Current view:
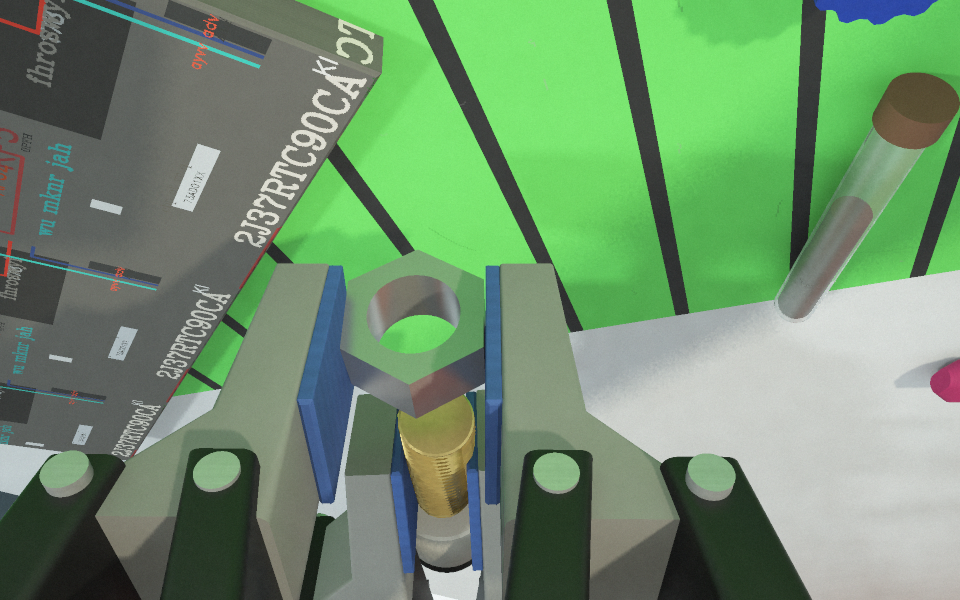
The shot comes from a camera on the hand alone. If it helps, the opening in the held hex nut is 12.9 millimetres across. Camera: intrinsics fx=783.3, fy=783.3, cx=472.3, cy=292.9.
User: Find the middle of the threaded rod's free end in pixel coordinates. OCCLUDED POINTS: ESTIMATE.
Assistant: [436, 418]
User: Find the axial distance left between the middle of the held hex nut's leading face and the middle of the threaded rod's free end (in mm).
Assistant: 6.9 mm
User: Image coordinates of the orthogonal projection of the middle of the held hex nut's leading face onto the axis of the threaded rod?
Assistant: [434, 402]
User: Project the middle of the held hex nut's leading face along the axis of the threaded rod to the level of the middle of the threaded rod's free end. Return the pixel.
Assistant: [422, 369]
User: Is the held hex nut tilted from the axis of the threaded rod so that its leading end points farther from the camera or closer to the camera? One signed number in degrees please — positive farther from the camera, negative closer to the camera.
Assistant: -7
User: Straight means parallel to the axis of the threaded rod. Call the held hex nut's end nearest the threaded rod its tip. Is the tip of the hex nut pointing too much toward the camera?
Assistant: Yes
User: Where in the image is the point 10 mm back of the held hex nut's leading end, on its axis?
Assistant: [413, 313]
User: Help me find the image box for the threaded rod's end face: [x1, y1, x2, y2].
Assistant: [398, 383, 474, 455]
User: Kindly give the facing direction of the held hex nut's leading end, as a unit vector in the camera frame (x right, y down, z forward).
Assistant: [0.04, 0.58, 0.82]
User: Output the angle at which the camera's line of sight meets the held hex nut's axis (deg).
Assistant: 31°
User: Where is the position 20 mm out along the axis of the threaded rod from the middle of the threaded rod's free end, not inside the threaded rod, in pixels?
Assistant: [430, 366]
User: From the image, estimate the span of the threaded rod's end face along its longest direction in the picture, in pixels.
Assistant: 76 px
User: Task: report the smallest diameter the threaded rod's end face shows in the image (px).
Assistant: 72 px
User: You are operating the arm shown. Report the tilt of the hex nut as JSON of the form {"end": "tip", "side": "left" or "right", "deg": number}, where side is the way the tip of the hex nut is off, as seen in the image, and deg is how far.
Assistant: {"end": "tip", "side": "right", "deg": 2}
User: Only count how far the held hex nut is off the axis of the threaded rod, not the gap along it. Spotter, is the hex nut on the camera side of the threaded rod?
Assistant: No
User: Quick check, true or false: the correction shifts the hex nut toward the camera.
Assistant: True
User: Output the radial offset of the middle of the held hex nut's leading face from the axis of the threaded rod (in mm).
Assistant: 8.3 mm
